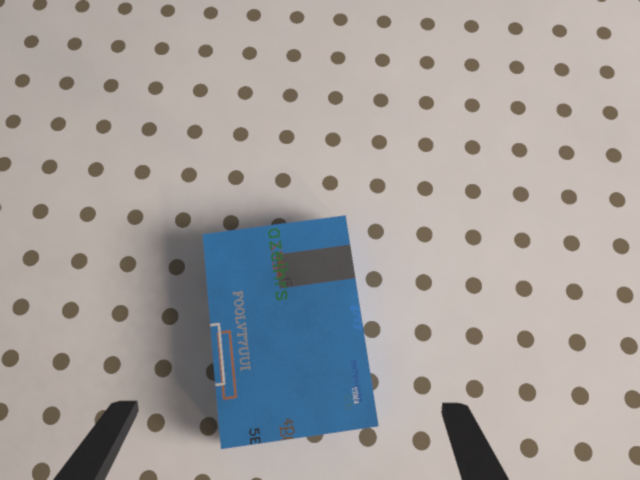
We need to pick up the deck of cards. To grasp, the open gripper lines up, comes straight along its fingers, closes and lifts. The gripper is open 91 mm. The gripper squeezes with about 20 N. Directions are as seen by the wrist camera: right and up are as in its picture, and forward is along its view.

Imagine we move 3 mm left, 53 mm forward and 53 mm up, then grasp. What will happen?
The fingers miss it, and close on air.
